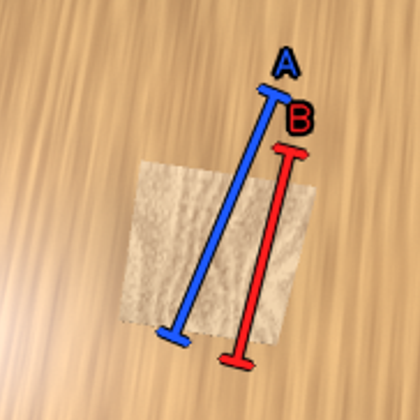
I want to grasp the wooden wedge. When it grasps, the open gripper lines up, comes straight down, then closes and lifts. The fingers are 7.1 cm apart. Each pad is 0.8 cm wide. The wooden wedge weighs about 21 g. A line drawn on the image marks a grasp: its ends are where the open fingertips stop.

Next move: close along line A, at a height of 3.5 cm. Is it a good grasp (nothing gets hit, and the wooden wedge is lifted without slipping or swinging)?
No
